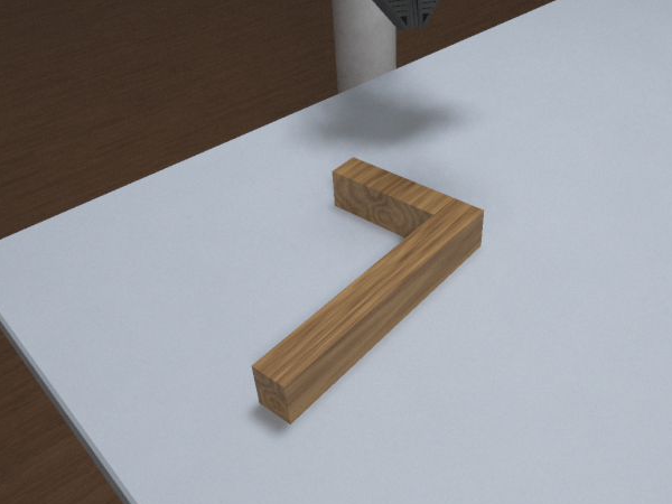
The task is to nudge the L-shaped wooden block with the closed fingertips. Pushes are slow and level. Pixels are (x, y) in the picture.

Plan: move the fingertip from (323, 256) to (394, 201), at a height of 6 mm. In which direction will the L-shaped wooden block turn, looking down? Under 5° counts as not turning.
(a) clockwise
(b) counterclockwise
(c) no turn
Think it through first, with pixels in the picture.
In the picture, it goes mostly right.
The center of mass is at (385, 263). Projected to the push's height, it's at (385, 273).
The push's line passes above the center of mass.
Pushing right, above the center of mass, turns it clockwise.
Answer: a
